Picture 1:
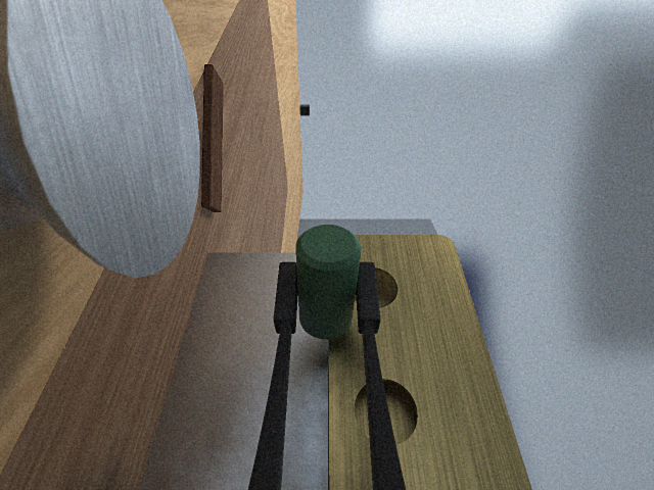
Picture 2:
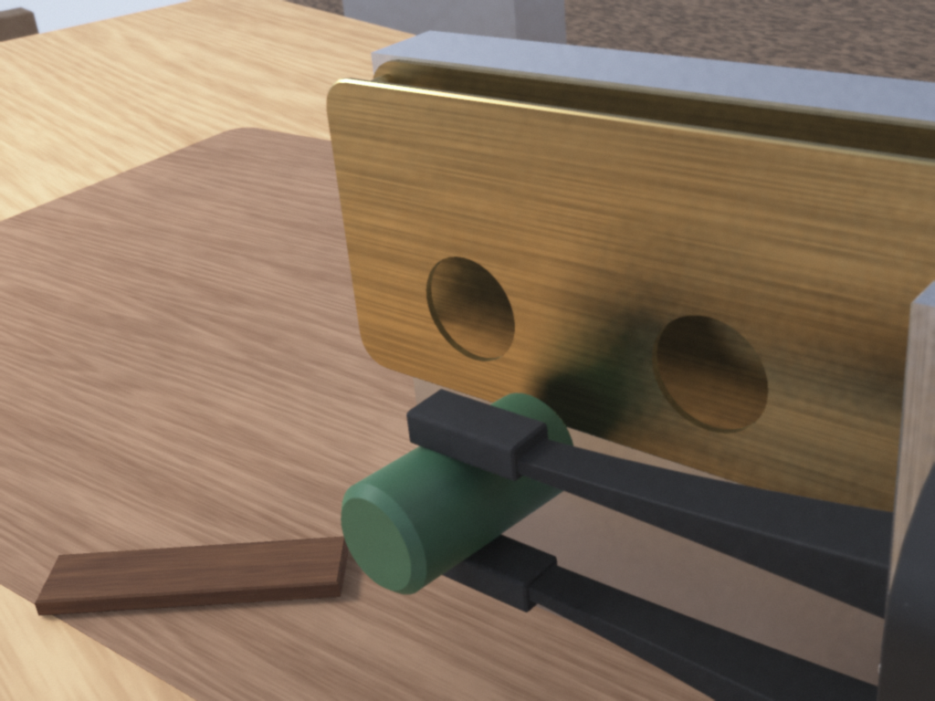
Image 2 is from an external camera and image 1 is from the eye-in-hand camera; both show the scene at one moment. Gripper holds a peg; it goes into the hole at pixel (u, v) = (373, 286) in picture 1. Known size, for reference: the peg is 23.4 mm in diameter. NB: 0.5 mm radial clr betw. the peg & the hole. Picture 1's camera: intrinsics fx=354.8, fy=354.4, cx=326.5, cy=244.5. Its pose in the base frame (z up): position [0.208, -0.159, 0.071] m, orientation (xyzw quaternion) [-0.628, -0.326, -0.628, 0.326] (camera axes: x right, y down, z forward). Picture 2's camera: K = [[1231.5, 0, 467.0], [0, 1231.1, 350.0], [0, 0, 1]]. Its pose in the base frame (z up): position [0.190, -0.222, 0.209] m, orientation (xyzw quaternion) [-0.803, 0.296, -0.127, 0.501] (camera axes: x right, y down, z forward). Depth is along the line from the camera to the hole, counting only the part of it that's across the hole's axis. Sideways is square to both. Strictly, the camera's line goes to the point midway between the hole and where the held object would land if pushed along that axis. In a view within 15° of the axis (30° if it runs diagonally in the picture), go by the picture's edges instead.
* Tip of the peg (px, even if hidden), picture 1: [325, 318]
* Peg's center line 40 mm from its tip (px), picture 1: [328, 255]
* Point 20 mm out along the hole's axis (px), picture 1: [377, 261]
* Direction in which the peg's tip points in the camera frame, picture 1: [-0.03, 0.72, 0.70]
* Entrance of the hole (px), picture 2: [469, 309]
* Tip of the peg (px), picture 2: [539, 440]
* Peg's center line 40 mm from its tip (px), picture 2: [401, 527]
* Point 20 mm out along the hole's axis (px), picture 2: [407, 348]
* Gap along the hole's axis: 5 mm
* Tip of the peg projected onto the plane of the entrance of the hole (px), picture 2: [554, 428]
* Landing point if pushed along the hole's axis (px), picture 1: [325, 324]
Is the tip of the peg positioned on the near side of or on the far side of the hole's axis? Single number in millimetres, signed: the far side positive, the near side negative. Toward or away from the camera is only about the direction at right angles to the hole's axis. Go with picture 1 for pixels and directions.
-23
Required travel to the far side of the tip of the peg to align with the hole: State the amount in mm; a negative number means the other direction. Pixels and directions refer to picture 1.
23
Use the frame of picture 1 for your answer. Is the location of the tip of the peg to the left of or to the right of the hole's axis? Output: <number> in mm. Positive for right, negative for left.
-21
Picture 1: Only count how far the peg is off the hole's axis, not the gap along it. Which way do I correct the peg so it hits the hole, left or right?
right
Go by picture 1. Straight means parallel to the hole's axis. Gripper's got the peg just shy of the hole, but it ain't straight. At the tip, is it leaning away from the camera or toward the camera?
Toward
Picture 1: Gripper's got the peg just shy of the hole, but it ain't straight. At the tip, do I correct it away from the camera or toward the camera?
Away
